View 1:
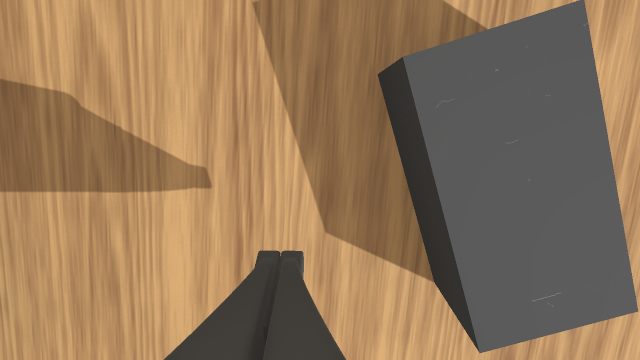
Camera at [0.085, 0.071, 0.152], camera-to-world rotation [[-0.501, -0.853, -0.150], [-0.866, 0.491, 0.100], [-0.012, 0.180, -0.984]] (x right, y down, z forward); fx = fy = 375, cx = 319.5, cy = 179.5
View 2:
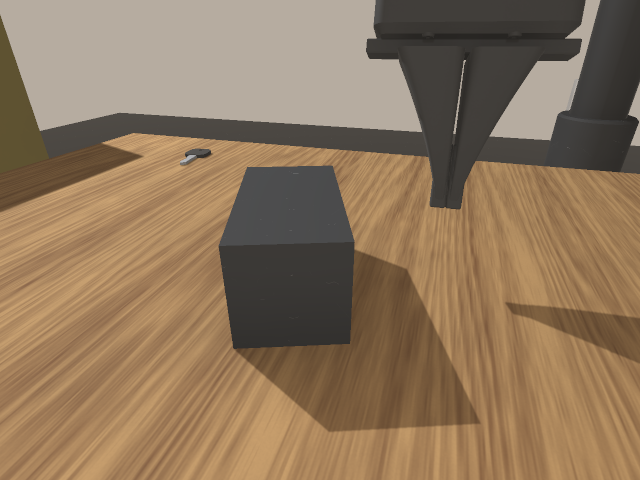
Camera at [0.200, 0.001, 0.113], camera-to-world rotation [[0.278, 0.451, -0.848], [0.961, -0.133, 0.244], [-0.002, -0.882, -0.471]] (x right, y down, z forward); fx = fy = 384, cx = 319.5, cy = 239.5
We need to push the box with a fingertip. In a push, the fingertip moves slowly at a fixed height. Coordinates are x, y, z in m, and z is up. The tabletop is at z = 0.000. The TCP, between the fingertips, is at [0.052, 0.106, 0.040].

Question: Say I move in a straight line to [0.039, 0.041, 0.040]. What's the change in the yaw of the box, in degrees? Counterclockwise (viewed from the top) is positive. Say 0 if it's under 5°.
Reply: 0

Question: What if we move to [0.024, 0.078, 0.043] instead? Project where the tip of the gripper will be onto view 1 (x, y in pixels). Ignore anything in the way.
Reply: [403, 294]

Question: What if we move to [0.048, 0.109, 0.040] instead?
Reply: [279, 275]

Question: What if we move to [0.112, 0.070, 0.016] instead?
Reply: [288, 41]

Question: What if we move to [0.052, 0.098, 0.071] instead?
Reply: [296, 295]

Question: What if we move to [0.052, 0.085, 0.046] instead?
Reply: [340, 234]
